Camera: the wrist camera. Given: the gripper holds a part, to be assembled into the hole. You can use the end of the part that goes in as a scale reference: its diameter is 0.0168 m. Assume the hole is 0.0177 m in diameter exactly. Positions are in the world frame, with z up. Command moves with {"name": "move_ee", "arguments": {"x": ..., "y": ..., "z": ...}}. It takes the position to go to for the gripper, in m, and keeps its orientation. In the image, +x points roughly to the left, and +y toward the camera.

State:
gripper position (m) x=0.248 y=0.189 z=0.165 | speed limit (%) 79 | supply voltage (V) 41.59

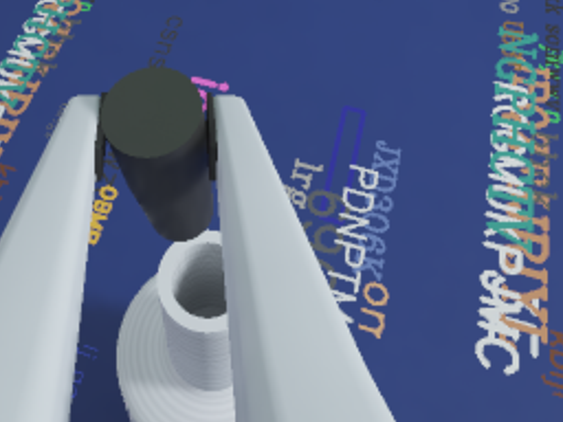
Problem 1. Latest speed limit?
79%
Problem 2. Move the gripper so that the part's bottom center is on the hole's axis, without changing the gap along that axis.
{"name": "move_ee", "arguments": {"x": 0.244, "y": 0.189, "z": 0.165}}
